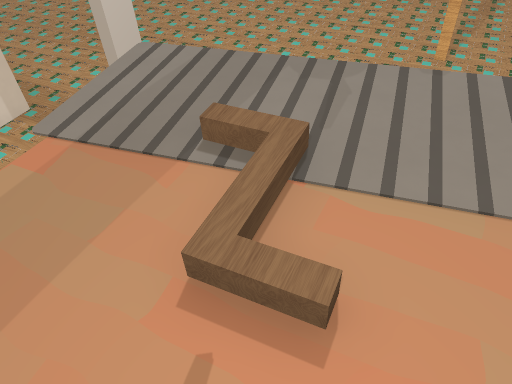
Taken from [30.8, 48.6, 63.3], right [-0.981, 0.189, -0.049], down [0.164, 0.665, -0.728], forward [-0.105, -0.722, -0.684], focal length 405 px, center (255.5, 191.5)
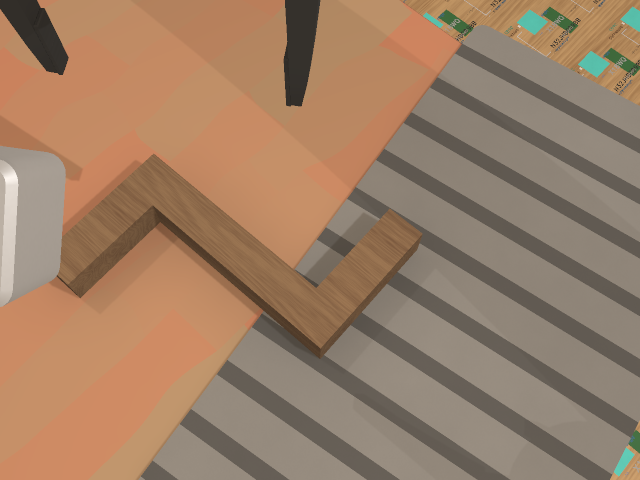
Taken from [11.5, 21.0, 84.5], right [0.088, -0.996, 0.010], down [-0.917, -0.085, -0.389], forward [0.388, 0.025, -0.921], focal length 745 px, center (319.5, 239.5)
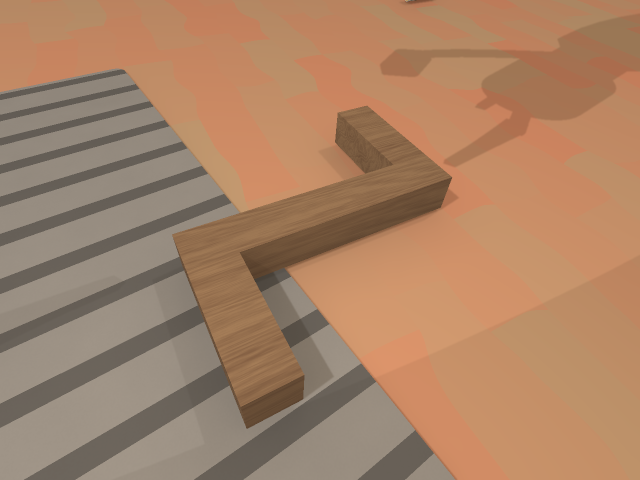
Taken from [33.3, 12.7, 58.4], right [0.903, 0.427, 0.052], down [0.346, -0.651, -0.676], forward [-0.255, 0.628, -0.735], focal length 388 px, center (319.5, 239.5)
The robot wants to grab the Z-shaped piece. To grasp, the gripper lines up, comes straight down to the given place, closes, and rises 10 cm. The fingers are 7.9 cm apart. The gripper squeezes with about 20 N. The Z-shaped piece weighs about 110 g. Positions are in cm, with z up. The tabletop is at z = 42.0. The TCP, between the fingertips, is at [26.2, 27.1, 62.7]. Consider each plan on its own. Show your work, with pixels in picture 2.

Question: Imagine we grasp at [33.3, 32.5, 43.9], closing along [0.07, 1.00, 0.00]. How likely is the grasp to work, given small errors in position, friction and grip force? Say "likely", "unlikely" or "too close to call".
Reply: Open fingertips: [97, 148] and [222, 166]
Their height above the table: 1.9 cm
Way in: clear.
The fingers overlap it by 0.6 cm from their tips.
They only catch its edge, so the first finger pushes it aside.
Answer: unlikely

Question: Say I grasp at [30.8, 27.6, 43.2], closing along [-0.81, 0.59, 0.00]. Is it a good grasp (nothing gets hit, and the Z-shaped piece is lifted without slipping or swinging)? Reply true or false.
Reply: Open fingertips: [189, 250] and [278, 162]
Their height above the table: 1.2 cm
Way in: clear.
The fingers overlap it by 1.2 cm from their tips.
Width at the pads: 2.5 cm
Once gripped, the pads press on it about 5° from head-on.
Weight: about 110 g
Center of mass: [234, 253], 2.2 cm horizontally from the middle of where it's gripped
The pads can hold that.
Answer: true

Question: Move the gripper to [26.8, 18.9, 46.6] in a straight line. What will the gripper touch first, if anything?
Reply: Path of the gripper's tip: [176, 81] to [376, 256]
Height above the table: 20.7 cm to 4.6 cm
Nothing is in the way.
Answer: Nothing
